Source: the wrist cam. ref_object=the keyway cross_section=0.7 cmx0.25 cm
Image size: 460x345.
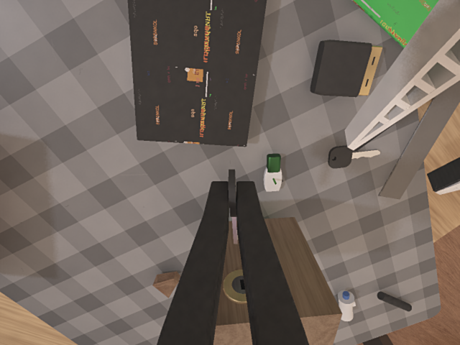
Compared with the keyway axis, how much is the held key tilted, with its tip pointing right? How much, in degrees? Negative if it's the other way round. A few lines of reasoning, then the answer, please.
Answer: Tip at (235, 242)
30 mm back along its center line: (233, 201)
If it were straight, that would be at (236, 197)
The difference has a component of 2.7 px left
At about 1.99 px/mm, that's 2.7 / 1.99 = 1.4 mm
Its tail end leans asin(1.4 / 30) = 3° that way, so its tip points right
Answer: 3
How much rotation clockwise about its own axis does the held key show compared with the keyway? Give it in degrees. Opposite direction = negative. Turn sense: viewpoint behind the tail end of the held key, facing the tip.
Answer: 6
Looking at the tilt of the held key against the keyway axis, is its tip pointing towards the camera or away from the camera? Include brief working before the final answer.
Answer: Tip at (235, 242)
30 mm back along its center line: (233, 201)
If it were straight, that would be at (236, 197)
The difference has a component of 3.4 px towards the camera
At about 1.11 px/mm, that's 3.4 / 1.11 = 3.1 mm
Its tail end leans asin(3.1 / 30) = 6° that way, so its tip points away from the camera
Answer: Away
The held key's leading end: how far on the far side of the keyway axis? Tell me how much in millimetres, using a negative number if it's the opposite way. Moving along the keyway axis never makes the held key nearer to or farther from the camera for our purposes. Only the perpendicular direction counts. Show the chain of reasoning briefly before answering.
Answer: Tip at (235, 242), keyway at (242, 284)
Gap along the axis ≈ 23.9 mm
Pushed straight in, it lands at (235, 272)
Its miss has a component of 11.5 px away from the camera
Scale that way ≈ 1.38 px/mm
Offset = 11.5 / 1.38 = 8.3 mm
Answer: 8.3
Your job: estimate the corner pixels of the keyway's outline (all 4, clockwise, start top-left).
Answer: (239, 279), (244, 279), (245, 289), (241, 289)
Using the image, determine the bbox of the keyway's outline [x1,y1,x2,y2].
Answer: [239, 279, 245, 289]
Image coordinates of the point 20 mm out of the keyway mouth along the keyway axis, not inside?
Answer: (243, 259)
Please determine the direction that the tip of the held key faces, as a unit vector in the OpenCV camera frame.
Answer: [0.05, 0.83, 0.56]
